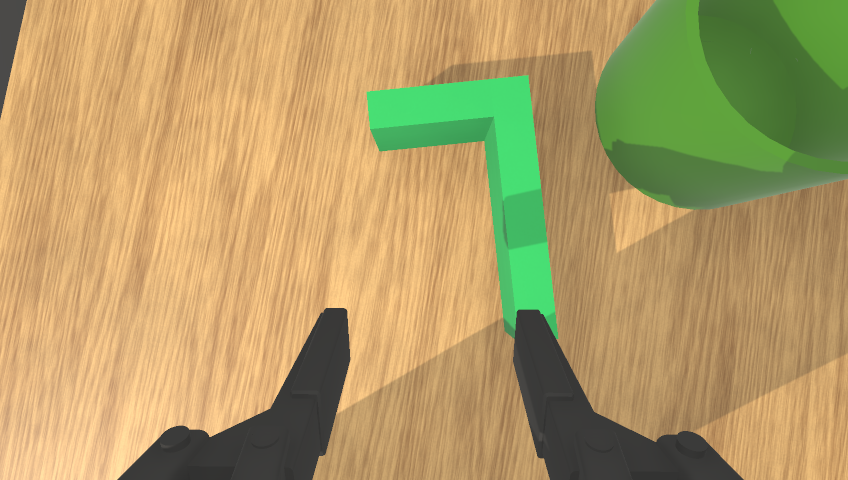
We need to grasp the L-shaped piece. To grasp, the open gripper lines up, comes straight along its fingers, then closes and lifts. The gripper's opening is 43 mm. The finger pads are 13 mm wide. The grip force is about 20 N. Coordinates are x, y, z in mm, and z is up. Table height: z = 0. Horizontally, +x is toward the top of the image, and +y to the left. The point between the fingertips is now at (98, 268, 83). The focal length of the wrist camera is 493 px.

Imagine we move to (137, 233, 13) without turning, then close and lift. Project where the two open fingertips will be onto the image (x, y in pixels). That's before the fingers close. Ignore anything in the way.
(464, 214) and (571, 214)

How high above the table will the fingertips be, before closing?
13 mm

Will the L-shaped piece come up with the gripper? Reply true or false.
true

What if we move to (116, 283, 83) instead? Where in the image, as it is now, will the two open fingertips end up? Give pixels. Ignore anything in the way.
(294, 265) and (457, 266)

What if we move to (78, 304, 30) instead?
(277, 369) and (394, 370)

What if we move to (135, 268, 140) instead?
(289, 134) and (574, 135)

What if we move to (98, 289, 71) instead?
(285, 329) and (435, 330)
